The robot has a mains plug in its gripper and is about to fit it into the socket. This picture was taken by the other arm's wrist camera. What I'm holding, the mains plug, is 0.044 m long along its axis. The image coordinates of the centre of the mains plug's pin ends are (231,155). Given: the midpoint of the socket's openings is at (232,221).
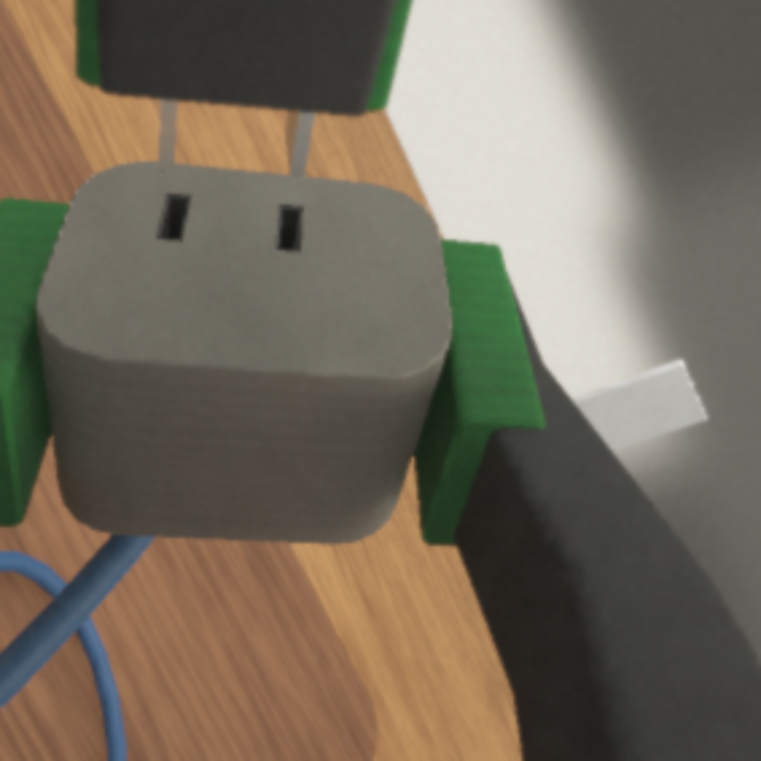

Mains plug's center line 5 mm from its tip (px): (235,116)
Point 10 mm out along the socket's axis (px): (237,150)
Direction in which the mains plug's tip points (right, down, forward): [-0.19, 0.74, 0.64]
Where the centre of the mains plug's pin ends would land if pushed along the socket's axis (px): (225,234)
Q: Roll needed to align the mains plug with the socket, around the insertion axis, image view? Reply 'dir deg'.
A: cw 8
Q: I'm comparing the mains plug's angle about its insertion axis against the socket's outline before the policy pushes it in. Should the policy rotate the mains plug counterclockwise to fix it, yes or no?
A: No.
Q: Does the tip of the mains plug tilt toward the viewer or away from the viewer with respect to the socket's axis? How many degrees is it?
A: Away, 2 deg
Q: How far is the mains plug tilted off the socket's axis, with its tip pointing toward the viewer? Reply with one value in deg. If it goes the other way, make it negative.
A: -2
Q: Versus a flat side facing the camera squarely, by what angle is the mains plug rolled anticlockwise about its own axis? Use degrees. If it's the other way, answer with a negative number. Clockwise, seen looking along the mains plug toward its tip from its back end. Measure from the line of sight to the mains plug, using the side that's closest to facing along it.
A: 6
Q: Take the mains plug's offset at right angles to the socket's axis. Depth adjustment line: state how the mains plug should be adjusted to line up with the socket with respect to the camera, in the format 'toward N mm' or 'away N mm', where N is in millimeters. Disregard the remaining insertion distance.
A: away 2.2 mm
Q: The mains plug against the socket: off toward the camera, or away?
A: toward the camera
